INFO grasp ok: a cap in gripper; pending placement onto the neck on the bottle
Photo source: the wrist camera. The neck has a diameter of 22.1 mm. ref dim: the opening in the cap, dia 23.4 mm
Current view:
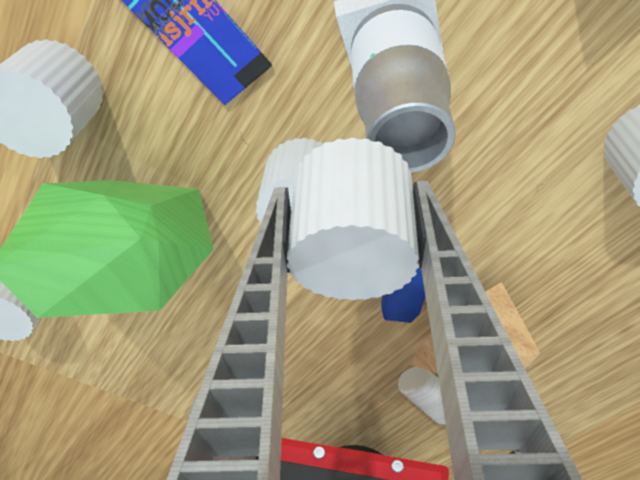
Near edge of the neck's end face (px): [408, 106]
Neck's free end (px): [411, 141]
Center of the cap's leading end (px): [352, 181]
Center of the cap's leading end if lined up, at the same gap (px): [415, 166]
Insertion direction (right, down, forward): [-0.01, -0.76, 0.64]

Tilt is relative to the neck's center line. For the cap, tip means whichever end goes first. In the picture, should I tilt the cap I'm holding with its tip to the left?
Yes

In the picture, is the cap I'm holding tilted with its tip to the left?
No

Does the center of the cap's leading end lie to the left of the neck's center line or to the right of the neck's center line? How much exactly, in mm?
Left, 15 mm

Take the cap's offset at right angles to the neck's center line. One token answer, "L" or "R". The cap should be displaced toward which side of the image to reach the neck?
R
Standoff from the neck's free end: 9 mm

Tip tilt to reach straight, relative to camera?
3° away from the camera.

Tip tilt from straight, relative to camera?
3° toward the camera.
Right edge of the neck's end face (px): [454, 134]

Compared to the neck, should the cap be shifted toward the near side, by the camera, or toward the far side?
Toward the near side, 2 mm.

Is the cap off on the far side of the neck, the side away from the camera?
Yes
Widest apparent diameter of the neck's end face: 87 px
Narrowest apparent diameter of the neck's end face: 65 px
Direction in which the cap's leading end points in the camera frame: [0.04, -0.80, 0.60]
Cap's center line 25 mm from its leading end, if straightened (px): [357, 262]
